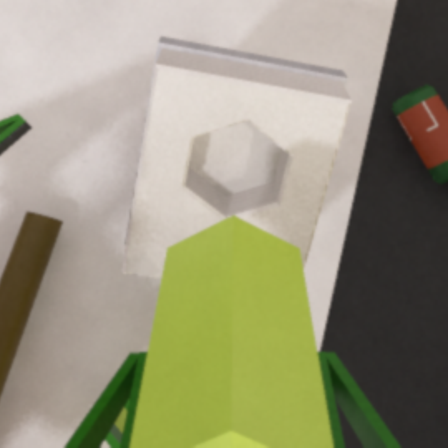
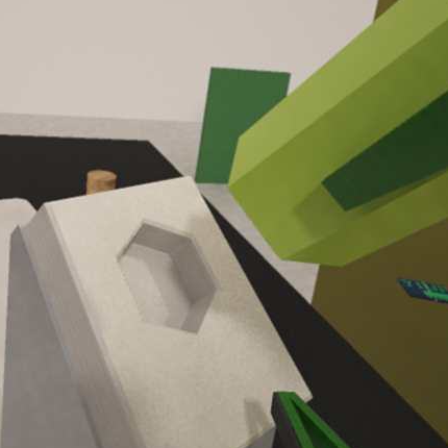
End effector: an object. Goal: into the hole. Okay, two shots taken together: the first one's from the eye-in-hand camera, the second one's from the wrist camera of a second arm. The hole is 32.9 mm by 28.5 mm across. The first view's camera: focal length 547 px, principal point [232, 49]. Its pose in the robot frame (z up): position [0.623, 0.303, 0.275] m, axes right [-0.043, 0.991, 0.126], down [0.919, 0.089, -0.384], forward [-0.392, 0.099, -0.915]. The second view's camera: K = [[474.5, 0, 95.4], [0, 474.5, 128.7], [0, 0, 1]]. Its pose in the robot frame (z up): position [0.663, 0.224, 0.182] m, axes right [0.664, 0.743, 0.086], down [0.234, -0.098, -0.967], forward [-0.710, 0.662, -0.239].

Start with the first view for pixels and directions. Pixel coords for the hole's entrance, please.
[236, 172]
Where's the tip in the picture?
[233, 275]
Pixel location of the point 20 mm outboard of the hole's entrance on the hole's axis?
[237, 211]
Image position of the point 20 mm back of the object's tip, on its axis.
[232, 350]
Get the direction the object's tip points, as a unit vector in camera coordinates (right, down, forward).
[0.01, -0.30, 0.95]
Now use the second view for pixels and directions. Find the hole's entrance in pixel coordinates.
[170, 274]
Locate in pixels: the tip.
[283, 201]
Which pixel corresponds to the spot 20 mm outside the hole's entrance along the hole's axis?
[215, 244]
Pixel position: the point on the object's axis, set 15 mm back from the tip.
[339, 164]
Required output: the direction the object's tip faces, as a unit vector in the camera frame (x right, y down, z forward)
[-0.44, 0.57, 0.69]
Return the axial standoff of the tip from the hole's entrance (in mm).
44
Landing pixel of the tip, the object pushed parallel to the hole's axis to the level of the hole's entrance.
[169, 276]
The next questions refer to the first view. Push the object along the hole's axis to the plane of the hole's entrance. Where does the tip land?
[233, 173]
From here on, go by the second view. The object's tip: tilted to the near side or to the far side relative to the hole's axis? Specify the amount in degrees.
0 degrees
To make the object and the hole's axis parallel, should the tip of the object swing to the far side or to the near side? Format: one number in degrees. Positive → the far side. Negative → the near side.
0
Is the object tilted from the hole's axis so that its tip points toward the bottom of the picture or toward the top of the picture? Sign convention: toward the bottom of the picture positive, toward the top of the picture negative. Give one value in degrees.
0
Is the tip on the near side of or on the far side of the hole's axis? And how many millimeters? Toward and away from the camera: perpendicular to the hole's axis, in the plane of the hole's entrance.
1 mm to the near side
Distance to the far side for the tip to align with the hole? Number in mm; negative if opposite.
1
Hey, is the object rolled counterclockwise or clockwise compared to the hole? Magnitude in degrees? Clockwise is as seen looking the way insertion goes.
11 degrees counterclockwise
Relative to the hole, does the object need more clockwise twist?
Yes.
